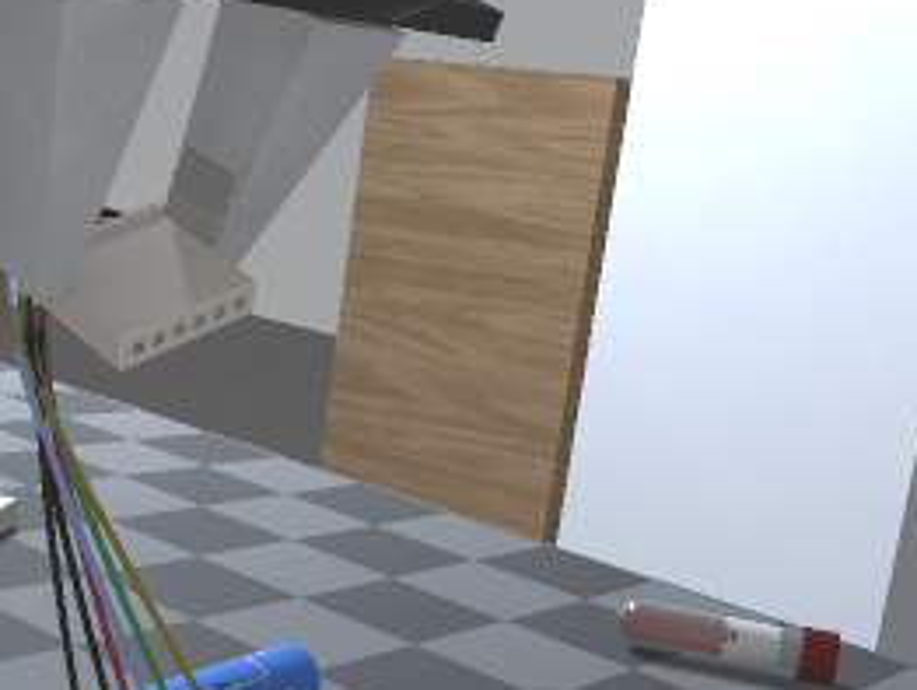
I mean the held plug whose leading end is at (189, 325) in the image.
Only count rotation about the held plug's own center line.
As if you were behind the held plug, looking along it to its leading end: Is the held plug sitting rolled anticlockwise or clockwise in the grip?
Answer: Clockwise
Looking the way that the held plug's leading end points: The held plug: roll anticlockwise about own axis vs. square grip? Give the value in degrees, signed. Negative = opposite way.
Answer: -22
